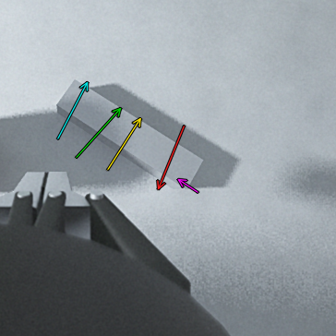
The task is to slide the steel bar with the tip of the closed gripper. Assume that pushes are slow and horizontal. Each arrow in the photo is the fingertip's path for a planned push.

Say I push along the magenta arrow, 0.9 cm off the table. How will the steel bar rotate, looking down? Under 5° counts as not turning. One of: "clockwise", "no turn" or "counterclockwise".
no turn
